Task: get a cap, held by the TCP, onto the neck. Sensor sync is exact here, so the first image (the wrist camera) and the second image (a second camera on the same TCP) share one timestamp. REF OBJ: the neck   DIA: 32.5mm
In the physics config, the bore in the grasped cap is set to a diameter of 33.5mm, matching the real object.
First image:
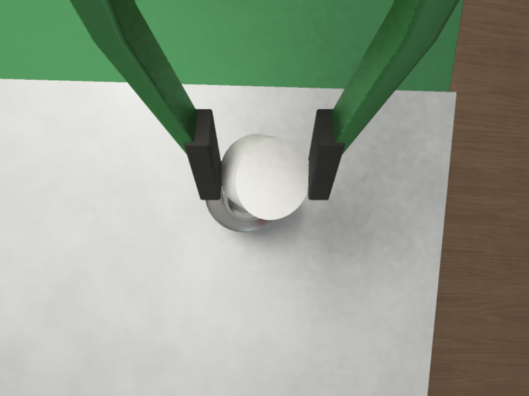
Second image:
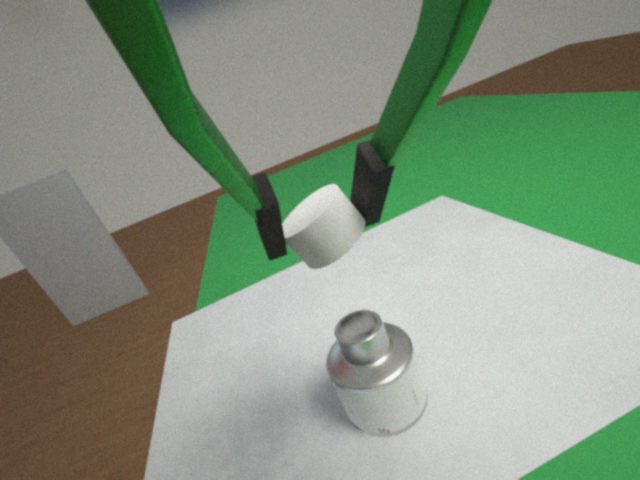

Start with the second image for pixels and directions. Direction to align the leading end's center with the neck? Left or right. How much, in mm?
left, 5.4 mm
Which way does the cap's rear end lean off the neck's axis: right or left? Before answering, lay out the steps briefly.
Leading end at (335, 241)
20 mm back along its center line: (309, 213)
If it were straight, that would be at (321, 206)
The difference has a component of 13.7 px left
At about 2.09 px/mm, that's 13.7 / 2.09 = 6.6 mm
Its rear end leans asin(6.6 / 20) = 19° that way, so its leading end points right
=> left
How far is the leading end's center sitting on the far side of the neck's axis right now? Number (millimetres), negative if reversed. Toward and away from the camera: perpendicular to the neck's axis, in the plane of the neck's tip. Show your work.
Leading end at (335, 241), neck at (357, 325)
Gap along the axis ≈ 73.8 mm
Pushed straight on, it lands at (375, 349)
Its miss has a component of 28.6 px closer to the camera
Scale that way ≈ 1.1 px/mm
Offset = 28.6 / 1.1 = 26.0 mm
=> -26.0
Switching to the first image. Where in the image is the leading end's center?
(255, 171)
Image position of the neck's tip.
(247, 199)
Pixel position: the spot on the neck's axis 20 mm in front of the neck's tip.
(249, 204)
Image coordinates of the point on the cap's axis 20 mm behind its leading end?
(273, 178)
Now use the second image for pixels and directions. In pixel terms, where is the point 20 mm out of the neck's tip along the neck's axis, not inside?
(347, 301)
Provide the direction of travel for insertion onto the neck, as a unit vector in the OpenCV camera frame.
[0.34, 0.85, 0.40]
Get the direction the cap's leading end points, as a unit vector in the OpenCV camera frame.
[0.63, 0.69, 0.37]
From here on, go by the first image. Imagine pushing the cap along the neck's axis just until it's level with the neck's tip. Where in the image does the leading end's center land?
(245, 160)
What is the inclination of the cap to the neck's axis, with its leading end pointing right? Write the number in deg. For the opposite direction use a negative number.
-19
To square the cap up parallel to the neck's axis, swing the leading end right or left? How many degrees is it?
right, 19°
